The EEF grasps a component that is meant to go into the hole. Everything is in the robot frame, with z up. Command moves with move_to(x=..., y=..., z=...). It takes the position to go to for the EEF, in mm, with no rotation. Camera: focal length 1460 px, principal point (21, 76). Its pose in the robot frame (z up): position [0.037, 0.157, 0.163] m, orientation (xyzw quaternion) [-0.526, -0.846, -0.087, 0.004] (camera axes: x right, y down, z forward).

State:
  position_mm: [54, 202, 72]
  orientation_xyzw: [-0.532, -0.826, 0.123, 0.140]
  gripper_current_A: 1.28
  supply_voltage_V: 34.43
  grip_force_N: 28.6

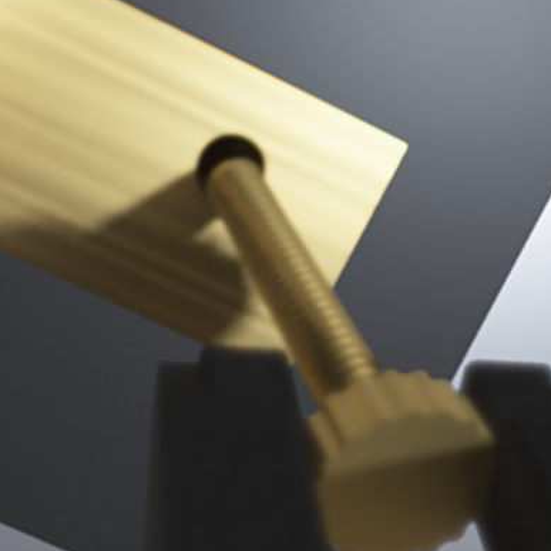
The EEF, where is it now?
[54, 202, 72]
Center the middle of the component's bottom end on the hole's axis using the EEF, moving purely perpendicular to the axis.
move_to(x=53, y=201, z=72)
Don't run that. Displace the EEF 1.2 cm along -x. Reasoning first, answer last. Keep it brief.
Now at [54, 202, 72]
Move by [-12, 0, 0]
x: 54 - 12 = 42
y: 202 + 0 = 202
z: 72 + 0 = 72
So: move_to(x=42, y=202, z=72)
